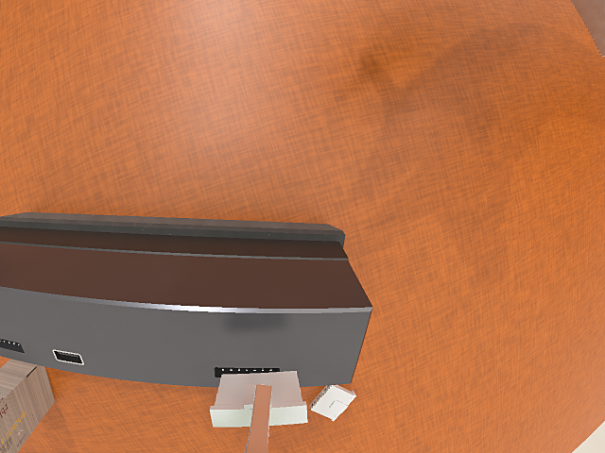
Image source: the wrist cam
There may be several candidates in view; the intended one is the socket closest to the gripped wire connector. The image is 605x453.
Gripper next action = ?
Swing the gripped wire connector's tail end 3 degrees right and 20 degrees farther from the camera, pivoting on its leading end. Twist it 6 degrees clockwise, as seen from its tail end. Shift the gripped wire connector 4 mm left and 12 mm farther from the camera. Then slide it straight in.
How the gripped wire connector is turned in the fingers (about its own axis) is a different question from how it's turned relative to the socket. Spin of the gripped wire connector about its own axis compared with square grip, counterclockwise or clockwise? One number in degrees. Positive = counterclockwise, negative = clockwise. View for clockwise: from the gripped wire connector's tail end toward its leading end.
+7
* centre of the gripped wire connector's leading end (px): (259, 379)
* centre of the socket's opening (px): (247, 373)
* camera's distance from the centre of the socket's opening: 12.9 cm
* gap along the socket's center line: 14 mm
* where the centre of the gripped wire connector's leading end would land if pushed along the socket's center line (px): (257, 350)
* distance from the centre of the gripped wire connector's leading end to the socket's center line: 13 mm
